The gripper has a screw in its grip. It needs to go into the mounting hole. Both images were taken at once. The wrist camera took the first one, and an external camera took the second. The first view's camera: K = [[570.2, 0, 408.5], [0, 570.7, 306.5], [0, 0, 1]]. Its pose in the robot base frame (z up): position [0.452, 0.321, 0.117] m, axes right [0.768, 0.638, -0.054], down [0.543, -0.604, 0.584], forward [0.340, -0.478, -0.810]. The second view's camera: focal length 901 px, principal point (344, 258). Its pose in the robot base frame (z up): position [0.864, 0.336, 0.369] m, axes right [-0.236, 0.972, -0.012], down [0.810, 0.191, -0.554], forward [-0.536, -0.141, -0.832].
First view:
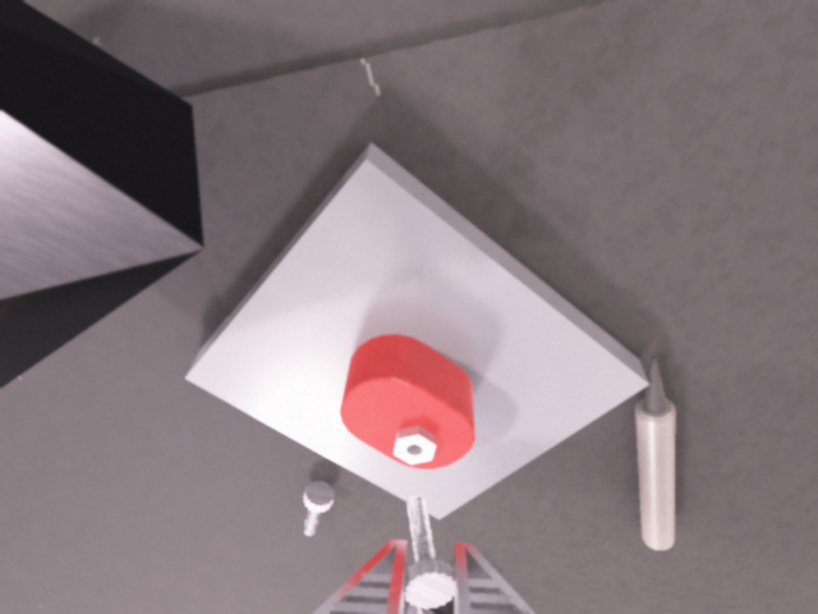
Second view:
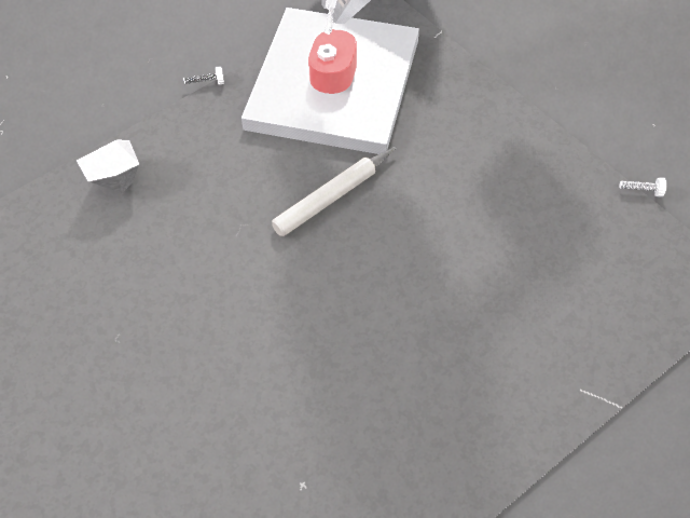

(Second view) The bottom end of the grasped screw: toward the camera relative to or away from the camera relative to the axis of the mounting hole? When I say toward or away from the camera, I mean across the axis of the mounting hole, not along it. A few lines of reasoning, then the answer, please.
The second view: tip at (327, 31), mounting hole at (326, 50)
The first view: tip at (416, 501), mounting hole at (414, 450)
Let g be the gap along the axis, d the offset away from the second view's camera, and s the offset to the right in the second view
s ≈ 0.8 mm
In the second view it looks 10.0 mm out along the axis: 0.73 g + 0.69 d = 10.0
In the first view it looks 10.7 mm out along the axis: 0.76 g - 0.24 d - 0.6 s = 10.7
Solving: g = 14.5 mm, d = -0.8 mm
Final answer: Toward
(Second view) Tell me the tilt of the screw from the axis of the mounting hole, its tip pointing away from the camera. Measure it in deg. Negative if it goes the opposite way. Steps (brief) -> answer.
If it were straight, the screw would be seen about 48° from end-on
It's seen about 44° from end-on
Its tail end leans 48 - 44 = 4° toward the camera, so its tip points away from the camera
Final answer: 4
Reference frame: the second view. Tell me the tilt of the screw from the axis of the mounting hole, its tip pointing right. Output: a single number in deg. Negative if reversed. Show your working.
Tip at (327, 31)
20 mm back along its center line: (335, 3)
If it were straight, that would be at (326, 0)
The difference has a component of 8.3 px right
At about 1.98 px/mm, that's 8.3 / 1.98 = 4.2 mm
Its tail end leans asin(4.2 / 20) = 12° that way, so its tip points left
Final answer: -12
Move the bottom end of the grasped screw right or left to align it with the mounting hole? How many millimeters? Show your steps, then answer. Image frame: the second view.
Tip at (327, 31), mounting hole at (326, 50)
Gap along the axis ≈ 14.4 mm
Pushed straight in, it lands at (328, 51)
Its miss has a component of 1.6 px right
Scale that way ≈ 1.86 px/mm
Offset = 1.6 / 1.86 = 0.9 mm
Final answer: Left, 0.9 mm
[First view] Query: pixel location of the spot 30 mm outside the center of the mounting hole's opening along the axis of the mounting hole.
(407, 572)
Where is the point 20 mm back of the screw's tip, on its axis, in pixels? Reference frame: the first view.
(429, 583)
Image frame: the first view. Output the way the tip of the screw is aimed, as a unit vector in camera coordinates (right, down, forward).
[-0.11, -0.45, 0.89]
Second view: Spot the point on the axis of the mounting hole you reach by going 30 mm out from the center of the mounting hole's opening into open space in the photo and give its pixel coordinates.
(325, 6)
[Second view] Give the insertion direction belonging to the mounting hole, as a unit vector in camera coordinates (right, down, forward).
[0.01, 0.55, 0.83]
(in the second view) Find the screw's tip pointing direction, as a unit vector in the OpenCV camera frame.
[-0.20, 0.48, 0.86]
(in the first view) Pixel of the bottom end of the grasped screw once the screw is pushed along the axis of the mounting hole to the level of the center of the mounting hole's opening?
(418, 448)
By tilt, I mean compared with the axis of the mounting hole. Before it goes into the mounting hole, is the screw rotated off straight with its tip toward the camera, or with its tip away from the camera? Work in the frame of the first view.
It's rotated with its tip away from the camera.
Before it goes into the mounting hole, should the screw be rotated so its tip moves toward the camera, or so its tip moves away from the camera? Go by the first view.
It should be rotated so its tip moves toward the camera.
